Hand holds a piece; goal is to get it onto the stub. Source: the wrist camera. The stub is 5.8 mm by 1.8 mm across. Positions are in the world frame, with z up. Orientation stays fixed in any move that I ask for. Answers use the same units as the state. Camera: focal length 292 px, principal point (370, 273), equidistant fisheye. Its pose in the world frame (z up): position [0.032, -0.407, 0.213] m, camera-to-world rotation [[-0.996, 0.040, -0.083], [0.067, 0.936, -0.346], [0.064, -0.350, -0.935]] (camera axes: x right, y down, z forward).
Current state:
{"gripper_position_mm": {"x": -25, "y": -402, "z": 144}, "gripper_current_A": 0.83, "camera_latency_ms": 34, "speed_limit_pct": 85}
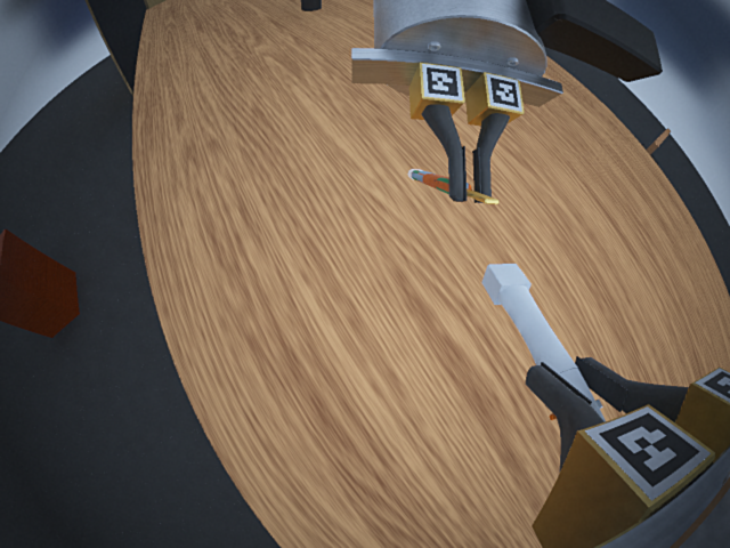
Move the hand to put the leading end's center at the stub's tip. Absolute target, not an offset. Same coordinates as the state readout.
{"x": -19, "y": -422, "z": 161}
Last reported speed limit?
85%
